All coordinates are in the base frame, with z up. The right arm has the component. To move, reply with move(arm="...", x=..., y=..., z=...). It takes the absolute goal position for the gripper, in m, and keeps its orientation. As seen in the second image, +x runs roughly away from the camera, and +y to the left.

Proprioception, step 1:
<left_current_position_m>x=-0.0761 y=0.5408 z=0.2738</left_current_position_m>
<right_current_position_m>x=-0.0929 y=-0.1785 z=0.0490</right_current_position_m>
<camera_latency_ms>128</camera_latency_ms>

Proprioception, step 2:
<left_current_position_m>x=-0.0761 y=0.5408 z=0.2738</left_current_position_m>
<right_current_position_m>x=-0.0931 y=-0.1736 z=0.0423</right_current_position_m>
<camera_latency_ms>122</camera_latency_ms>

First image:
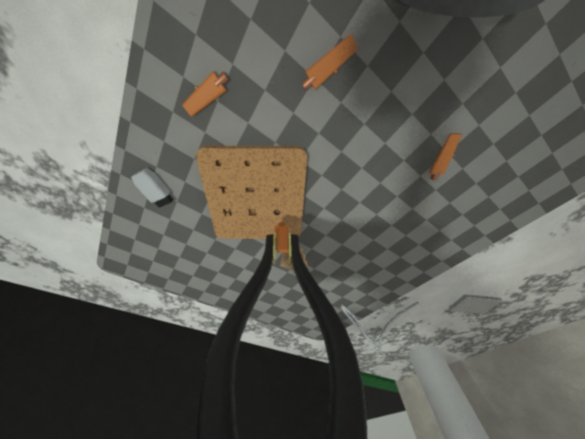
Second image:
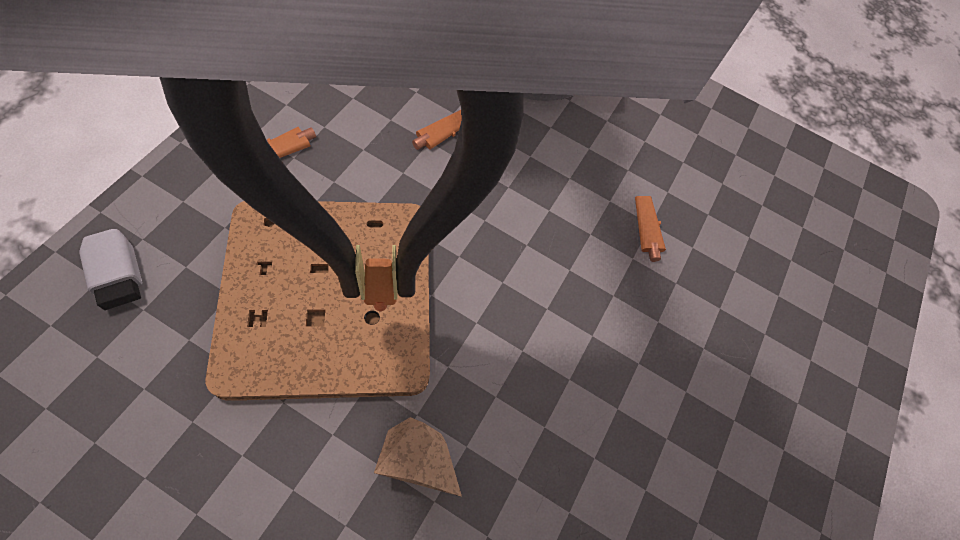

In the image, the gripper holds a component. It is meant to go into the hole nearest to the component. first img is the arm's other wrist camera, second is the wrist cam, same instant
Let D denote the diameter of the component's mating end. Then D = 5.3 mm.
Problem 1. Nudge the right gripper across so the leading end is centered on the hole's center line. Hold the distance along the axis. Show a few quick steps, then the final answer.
Now at x=-0.0931 y=-0.1736 z=0.0423
Move by x=0.0011 y=0.0042 z=0.0000
x: -0.0931 + 0.0011 = -0.0920
y: -0.1736 + 0.0042 = -0.1694
z: 0.0423 + 0.0000 = 0.0423
=> move(arm="right", x=-0.0920, y=-0.1694, z=0.0423)

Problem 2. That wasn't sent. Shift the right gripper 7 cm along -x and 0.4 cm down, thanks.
move(arm="right", x=-0.1631, y=-0.1736, z=0.0383)
